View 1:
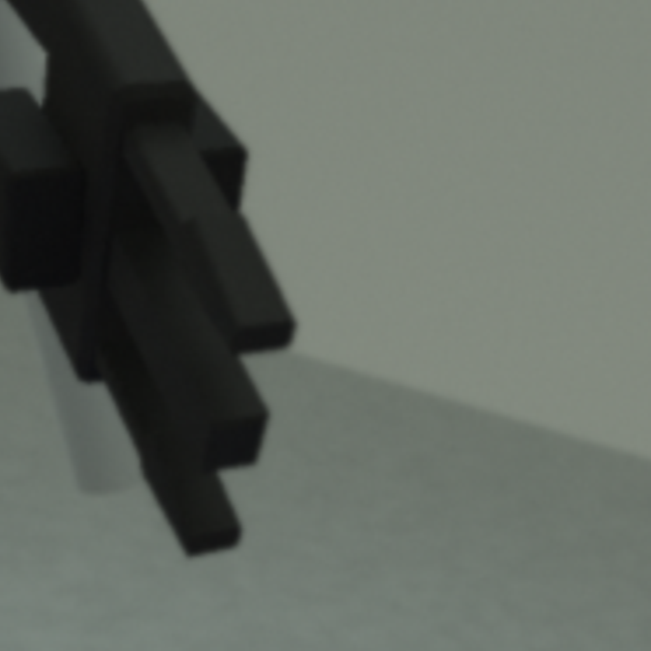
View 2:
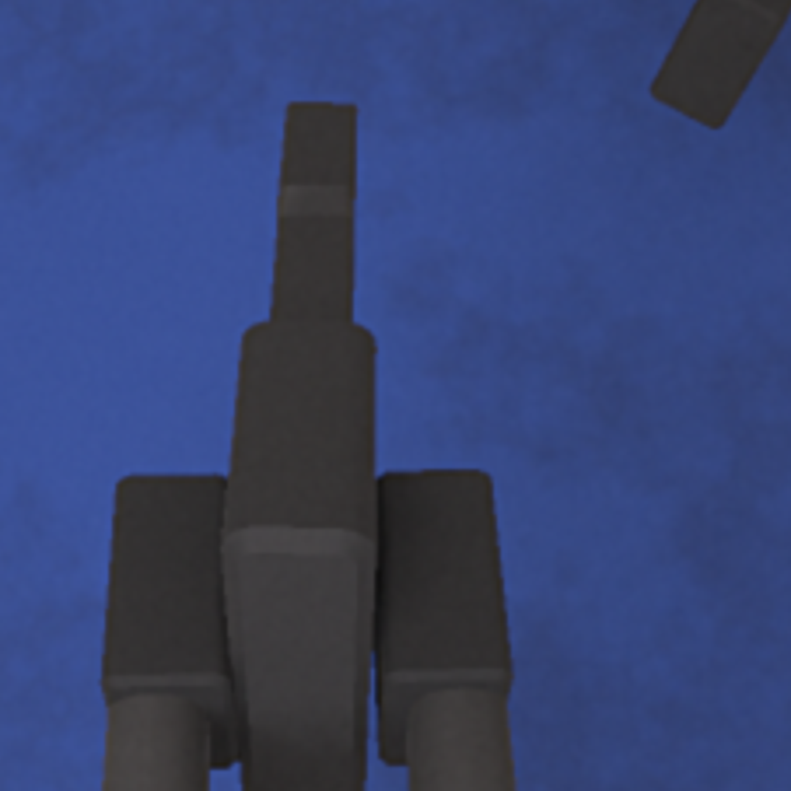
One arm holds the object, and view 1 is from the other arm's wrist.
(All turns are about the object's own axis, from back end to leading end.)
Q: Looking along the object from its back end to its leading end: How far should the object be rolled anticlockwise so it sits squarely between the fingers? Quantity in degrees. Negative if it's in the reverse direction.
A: 0
